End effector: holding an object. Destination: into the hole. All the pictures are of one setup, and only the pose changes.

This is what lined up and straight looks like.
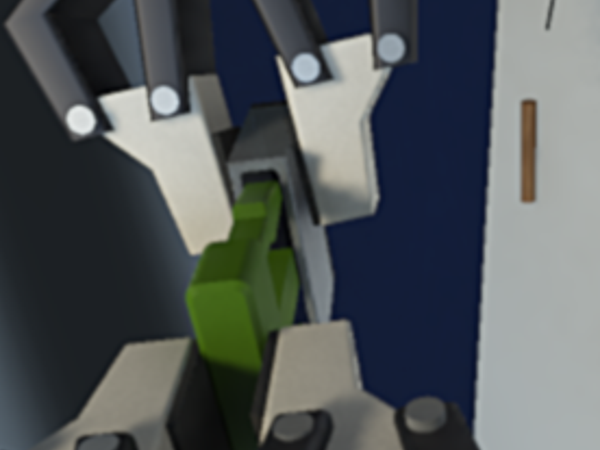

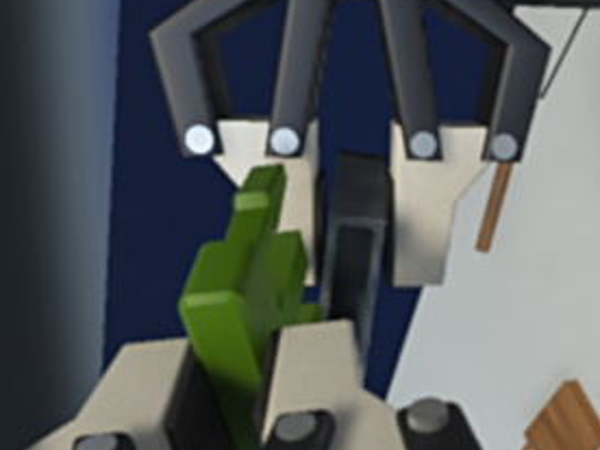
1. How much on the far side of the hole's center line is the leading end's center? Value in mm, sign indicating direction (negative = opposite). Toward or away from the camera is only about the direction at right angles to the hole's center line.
-13.8
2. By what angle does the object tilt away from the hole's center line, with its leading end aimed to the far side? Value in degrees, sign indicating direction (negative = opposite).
-6.4
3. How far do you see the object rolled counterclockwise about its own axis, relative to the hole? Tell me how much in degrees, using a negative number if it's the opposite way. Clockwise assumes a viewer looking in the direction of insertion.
16.6
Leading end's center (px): [289, 246]
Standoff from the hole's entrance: 1.9 mm

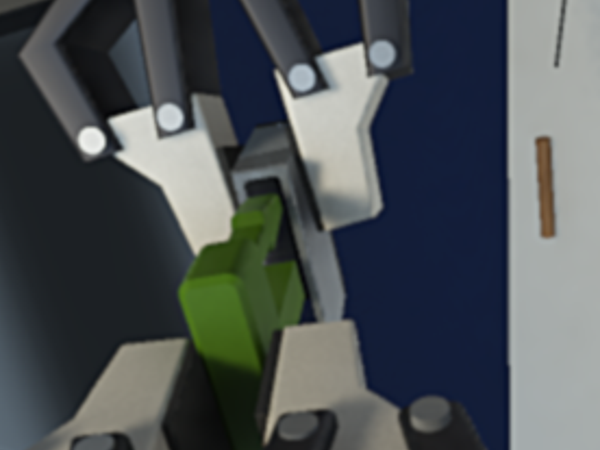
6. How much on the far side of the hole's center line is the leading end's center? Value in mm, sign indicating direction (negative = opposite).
-0.1
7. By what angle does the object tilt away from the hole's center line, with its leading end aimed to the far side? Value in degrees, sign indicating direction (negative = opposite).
0.0
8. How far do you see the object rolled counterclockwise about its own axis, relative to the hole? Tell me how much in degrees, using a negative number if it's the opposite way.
0.0
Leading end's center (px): [284, 280]
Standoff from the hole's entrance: 3.8 mm
